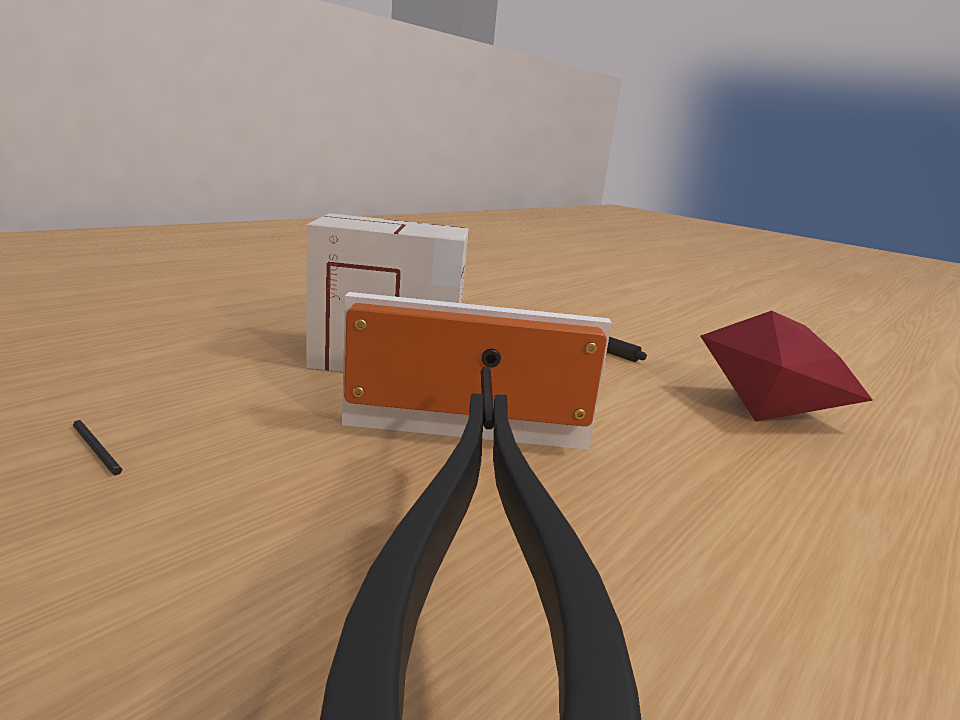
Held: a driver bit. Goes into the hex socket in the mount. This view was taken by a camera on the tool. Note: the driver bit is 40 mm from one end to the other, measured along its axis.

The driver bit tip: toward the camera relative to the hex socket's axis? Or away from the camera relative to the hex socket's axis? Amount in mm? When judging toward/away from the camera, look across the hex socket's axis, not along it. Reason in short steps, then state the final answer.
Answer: Tip at [485, 370], hex socket at [491, 359]
Gap along the axis ≈ 17.7 mm
Pushed straight in, it lands at [486, 352]
Its miss has a component of 6.0 px toward the camera
Scale that way ≈ 2.63 px/mm
Offset = 6.0 / 2.63 = 2.3 mm
Final answer: 2.3 mm toward

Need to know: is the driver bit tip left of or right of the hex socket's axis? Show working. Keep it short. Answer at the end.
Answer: Tip at [485, 370], hex socket at [491, 359]
Gap along the axis ≈ 17.7 mm
Pushed straight in, it lands at [486, 352]
Its miss has a component of 5.0 px left
Scale that way ≈ 2.79 px/mm
Offset = 5.0 / 2.79 = 1.8 mm
Final answer: Left

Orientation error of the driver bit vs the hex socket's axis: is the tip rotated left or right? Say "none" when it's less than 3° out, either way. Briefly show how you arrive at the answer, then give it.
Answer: Tip at [485, 370]
30 mm back along its center line: [487, 408]
If it were straight, that would be at [484, 408]
The difference has a component of 3.8 px right
At about 3.48 px/mm, that's 3.8 / 3.48 = 1.1 mm
Its back end leans asin(1.1 / 30) = 2° that way, so its tip points left
Final answer: none
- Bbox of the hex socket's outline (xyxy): [486, 354, 496, 363]
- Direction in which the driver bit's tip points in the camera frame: [-0.01, -0.35, 0.94]
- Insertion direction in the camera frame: [0.02, -0.34, 0.94]
